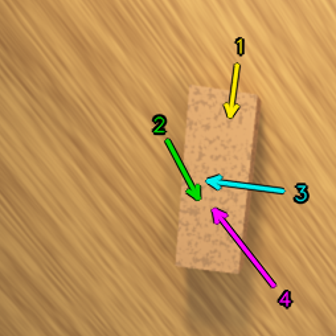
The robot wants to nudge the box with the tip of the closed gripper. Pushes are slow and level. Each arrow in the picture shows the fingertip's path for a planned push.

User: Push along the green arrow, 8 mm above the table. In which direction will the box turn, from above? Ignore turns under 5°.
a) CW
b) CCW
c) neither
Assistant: b
